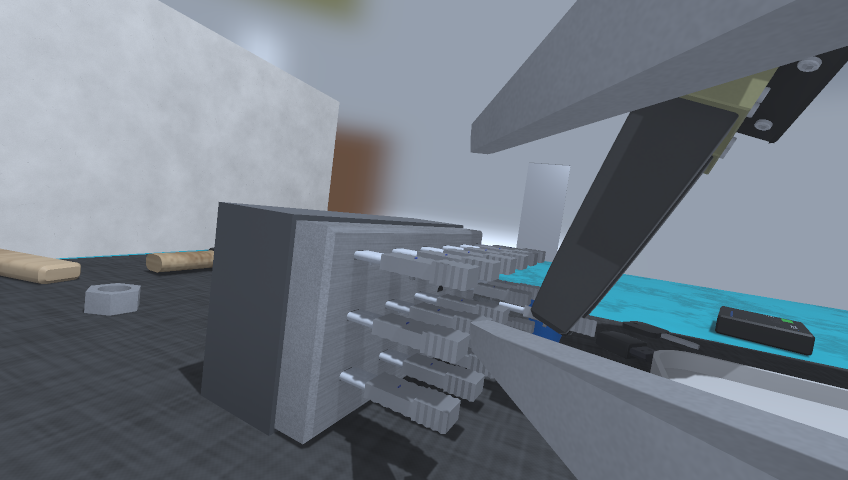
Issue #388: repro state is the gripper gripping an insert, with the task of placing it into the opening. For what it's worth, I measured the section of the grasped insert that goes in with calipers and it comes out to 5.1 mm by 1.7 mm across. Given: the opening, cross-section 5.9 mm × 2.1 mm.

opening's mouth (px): (440, 288)
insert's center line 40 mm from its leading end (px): (579, 325)
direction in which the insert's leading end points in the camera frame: [-0.87, -0.16, 0.47]
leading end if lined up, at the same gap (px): (474, 296)
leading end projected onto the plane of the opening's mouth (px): (438, 289)

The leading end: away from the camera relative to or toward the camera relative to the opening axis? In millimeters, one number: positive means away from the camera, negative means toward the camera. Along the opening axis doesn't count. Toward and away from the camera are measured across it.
-1.3

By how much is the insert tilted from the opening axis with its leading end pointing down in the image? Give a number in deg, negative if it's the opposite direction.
-0.9

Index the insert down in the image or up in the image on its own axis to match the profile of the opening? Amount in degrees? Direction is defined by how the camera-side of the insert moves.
Unclear from this view: somewhere between 7.0° up and 29.0° down. I'd look again from closer, or from another side.

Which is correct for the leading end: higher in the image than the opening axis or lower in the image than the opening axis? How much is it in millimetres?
lower, 0.5 mm
